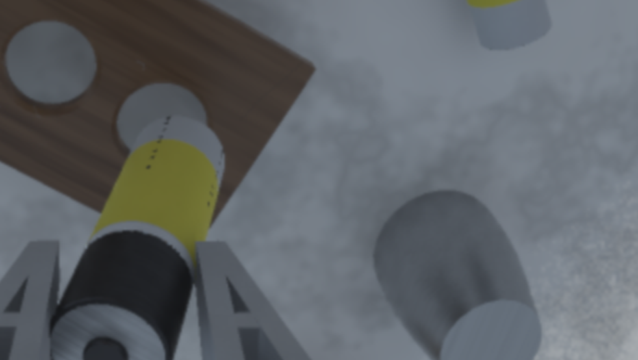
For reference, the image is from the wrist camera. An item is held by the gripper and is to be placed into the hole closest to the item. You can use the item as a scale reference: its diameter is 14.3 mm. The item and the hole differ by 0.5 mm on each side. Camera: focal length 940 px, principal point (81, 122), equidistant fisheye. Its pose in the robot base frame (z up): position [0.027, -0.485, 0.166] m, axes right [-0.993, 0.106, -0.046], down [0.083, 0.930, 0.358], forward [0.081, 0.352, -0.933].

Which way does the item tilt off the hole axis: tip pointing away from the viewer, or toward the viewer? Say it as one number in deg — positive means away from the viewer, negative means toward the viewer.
-1
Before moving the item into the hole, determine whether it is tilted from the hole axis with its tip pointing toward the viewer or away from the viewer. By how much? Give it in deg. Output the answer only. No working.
Toward, 1 degree
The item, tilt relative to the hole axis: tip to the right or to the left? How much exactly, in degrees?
Right, 12 degrees
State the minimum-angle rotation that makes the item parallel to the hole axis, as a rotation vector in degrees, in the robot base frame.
[2, -12, 0]
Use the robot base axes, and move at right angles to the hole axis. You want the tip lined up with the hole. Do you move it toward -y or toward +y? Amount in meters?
+y, 0.0005 m
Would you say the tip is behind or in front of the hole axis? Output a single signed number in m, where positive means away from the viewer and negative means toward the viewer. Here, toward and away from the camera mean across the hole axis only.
-0.0005
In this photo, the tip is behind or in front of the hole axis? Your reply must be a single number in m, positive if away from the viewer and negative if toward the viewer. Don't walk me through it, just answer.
-0.0005
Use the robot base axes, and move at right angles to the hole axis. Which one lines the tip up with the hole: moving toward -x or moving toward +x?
+x
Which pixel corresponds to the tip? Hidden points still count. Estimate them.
(179, 157)
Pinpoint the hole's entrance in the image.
(162, 128)
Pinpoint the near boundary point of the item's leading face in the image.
(174, 115)
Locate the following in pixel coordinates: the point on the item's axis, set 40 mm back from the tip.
(126, 302)
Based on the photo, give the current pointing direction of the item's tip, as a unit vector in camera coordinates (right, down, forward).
[0.25, -0.39, 0.89]
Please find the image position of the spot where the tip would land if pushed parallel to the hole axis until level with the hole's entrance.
(174, 124)
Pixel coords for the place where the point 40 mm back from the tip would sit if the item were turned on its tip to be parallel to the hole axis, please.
(195, 293)
